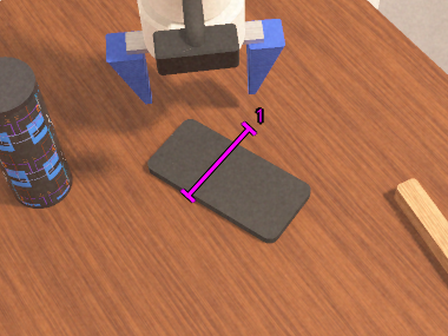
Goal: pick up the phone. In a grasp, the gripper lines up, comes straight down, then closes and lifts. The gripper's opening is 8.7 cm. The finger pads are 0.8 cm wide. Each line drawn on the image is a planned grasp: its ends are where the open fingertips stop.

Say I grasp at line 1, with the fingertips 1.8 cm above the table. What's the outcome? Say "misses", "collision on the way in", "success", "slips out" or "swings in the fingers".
misses
